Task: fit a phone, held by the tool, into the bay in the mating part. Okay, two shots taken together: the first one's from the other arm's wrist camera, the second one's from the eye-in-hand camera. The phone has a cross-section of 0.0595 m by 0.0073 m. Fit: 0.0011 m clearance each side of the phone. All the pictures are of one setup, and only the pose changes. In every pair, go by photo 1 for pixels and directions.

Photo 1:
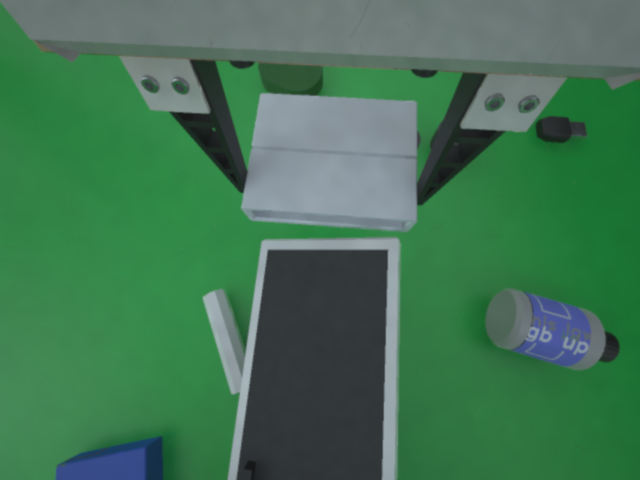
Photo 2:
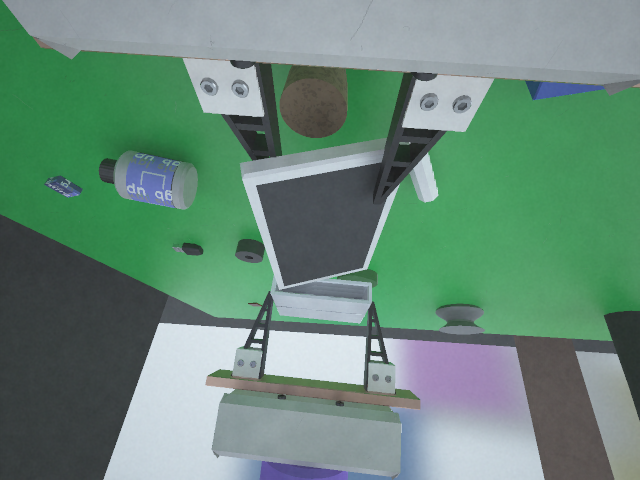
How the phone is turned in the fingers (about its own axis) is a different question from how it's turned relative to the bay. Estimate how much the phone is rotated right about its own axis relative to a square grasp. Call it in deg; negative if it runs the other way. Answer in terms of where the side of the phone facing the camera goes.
-20
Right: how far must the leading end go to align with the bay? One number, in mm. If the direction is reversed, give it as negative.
0
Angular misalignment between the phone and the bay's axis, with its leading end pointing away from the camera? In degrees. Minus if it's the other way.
0
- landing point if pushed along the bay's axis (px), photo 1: (328, 225)
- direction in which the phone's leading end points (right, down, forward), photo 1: [0.09, -0.96, 0.25]

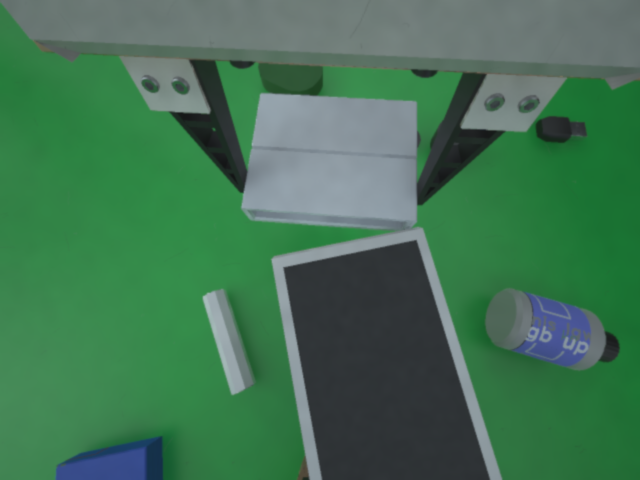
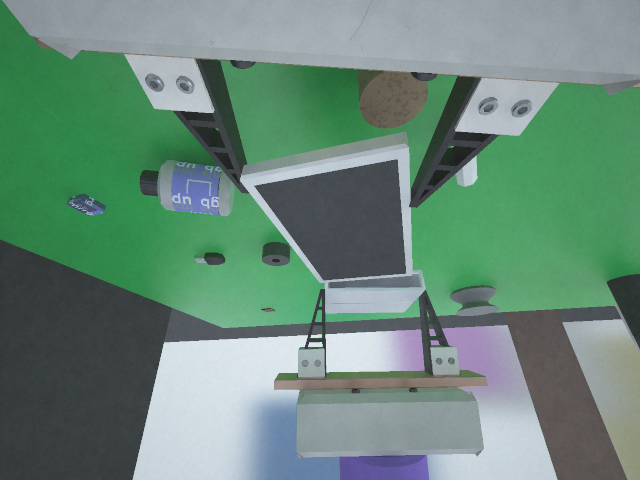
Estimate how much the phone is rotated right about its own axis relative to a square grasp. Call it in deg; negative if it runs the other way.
-4
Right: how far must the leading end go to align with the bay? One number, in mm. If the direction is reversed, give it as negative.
-8
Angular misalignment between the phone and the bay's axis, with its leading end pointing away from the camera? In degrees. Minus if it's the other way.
-1
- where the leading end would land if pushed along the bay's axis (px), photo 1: (348, 222)
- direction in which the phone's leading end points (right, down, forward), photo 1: [-0.21, -0.95, 0.24]
